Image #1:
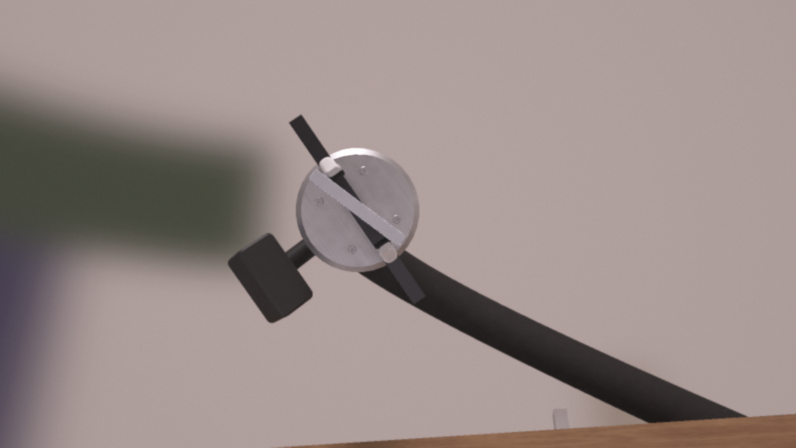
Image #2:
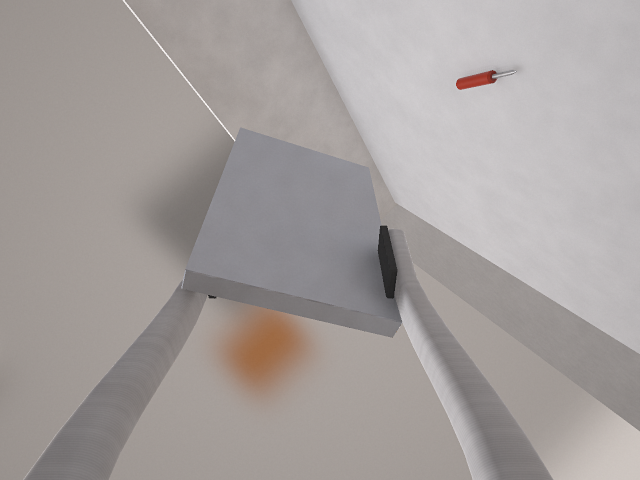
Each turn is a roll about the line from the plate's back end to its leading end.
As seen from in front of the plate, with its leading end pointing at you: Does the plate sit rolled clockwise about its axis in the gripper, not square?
No
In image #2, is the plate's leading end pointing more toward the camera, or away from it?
Away
